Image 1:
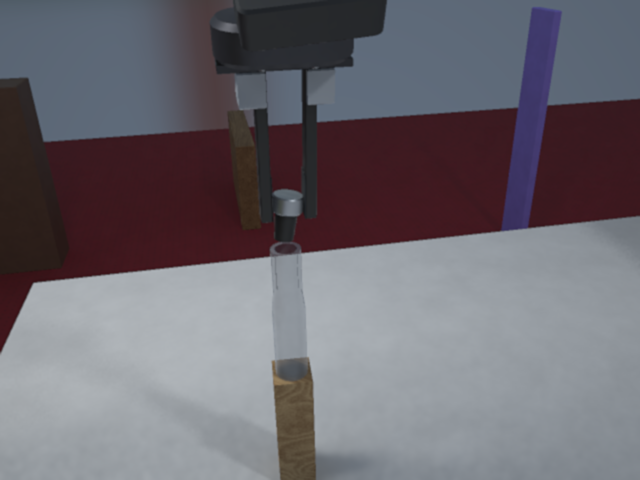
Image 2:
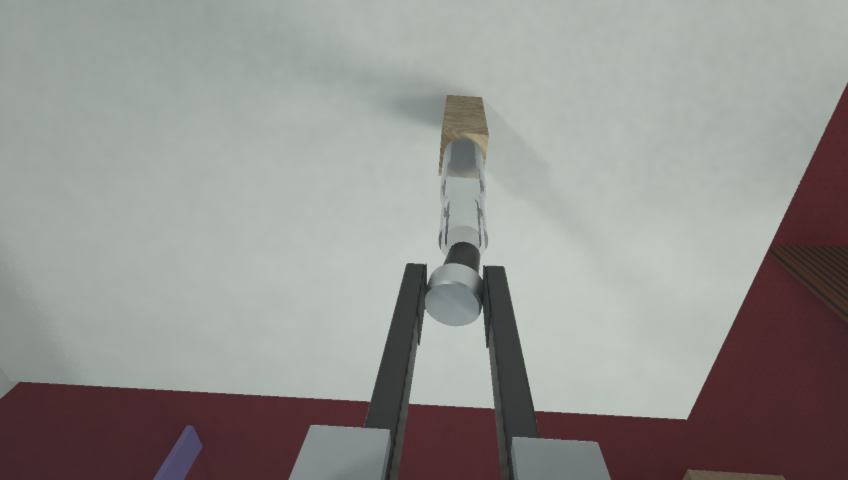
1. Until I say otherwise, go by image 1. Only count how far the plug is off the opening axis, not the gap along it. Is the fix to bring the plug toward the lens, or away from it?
Toward the lens, 3.1 mm.
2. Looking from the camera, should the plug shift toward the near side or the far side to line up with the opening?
Near side
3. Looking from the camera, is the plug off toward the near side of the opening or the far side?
Far side
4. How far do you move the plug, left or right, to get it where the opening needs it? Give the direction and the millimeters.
1.1 mm right
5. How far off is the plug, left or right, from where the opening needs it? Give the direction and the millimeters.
1.1 mm left
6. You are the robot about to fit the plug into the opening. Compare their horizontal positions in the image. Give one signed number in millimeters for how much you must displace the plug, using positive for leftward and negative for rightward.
-1.1 mm
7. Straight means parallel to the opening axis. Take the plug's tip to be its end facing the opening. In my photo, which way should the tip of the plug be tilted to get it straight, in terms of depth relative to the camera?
Away from the camera
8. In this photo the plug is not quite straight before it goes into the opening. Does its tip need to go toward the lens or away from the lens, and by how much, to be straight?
Away from the lens, 3°
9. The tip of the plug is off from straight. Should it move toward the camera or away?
away
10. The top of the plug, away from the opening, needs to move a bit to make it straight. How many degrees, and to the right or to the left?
8° to the left
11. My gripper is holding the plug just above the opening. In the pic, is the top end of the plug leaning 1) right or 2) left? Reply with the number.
1
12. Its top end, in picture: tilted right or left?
right
